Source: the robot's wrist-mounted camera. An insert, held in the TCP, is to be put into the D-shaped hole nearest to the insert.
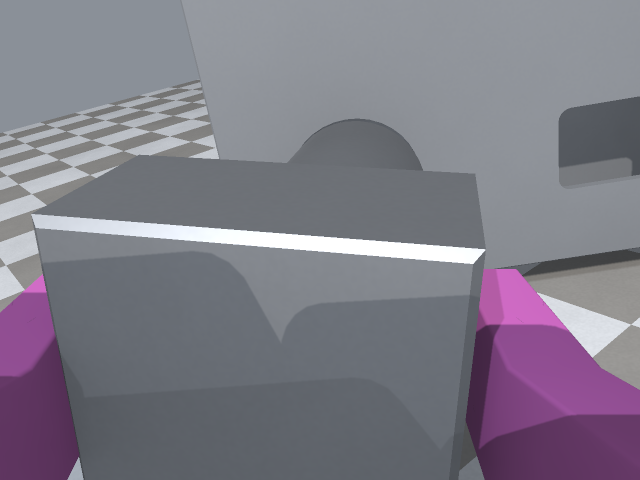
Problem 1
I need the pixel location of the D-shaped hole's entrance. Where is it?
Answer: (355, 184)
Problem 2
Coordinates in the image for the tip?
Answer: (356, 189)
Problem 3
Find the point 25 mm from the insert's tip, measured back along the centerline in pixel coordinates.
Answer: (337, 231)
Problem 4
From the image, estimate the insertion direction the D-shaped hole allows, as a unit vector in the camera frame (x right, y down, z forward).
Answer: [0.00, -0.41, 0.91]
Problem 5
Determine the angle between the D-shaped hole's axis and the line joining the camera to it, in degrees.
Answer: 19
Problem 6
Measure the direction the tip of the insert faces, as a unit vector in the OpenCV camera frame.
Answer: [0.19, -0.38, 0.90]
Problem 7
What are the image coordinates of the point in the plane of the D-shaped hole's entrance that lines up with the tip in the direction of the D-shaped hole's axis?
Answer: (354, 178)
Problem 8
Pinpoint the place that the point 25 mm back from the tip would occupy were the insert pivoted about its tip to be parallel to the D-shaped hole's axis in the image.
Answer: (363, 235)
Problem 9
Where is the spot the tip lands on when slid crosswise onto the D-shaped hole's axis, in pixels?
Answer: (357, 195)
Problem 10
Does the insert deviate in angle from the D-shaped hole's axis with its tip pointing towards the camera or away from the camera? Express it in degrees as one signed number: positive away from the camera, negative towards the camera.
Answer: 3
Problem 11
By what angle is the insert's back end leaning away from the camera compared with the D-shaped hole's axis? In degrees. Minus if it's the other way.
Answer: -3
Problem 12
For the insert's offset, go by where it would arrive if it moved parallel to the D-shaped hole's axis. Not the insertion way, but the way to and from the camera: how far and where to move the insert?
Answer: 1.4 mm farther from the camera
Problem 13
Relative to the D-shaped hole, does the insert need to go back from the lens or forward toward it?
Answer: Back from the lens, 1.4 mm.
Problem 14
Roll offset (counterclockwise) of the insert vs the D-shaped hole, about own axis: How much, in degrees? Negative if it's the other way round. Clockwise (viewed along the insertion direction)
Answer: -10
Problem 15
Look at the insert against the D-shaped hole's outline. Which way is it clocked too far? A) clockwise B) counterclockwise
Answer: A
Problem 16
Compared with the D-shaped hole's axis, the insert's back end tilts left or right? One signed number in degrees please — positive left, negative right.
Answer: 11
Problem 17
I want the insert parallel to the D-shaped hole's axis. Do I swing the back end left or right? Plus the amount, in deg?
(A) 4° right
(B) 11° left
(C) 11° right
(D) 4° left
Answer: C
